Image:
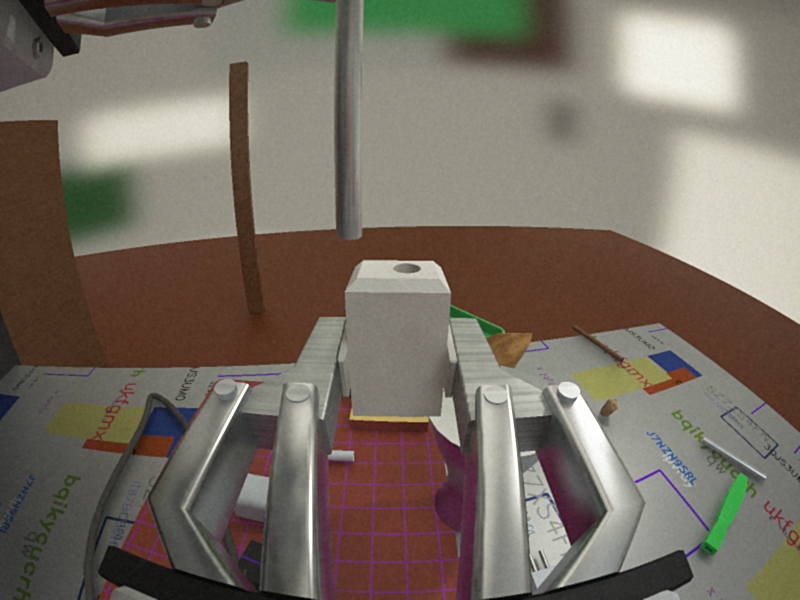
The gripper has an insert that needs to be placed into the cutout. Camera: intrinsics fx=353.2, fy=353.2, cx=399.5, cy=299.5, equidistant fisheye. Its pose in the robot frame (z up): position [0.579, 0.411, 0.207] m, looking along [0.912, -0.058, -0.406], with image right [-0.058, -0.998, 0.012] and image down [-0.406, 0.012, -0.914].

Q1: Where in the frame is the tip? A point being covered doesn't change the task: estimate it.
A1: (349, 235)
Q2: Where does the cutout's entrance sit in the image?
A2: (406, 267)
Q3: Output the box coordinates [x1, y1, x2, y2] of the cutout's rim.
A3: [393, 263, 420, 273]
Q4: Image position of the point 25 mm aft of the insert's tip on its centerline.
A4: (347, 126)
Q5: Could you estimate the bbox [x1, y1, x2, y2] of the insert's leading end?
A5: [336, 231, 362, 239]
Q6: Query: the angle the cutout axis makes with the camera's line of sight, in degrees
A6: 74 degrees
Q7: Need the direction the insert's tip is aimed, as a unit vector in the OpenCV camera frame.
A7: [-0.02, 0.91, 0.42]
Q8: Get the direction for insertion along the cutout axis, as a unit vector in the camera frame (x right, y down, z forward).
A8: [-0.01, 0.93, 0.36]
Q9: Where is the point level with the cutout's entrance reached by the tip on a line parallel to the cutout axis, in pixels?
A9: (350, 267)
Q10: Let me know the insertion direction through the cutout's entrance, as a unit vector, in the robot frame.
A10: [-0.05, 0.00, -1.00]
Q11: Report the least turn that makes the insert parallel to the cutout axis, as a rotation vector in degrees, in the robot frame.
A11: [0, 3, 0]
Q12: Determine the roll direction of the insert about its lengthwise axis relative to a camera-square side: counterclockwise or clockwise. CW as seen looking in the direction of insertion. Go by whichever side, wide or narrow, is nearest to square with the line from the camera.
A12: Counterclockwise
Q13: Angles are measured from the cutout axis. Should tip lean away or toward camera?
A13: toward
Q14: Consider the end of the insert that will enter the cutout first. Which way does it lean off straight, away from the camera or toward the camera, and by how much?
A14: Away from the camera, 3°
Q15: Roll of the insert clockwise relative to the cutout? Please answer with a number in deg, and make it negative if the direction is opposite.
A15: -20
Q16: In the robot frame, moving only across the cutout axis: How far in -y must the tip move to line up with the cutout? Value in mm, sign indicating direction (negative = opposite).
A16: 13.4
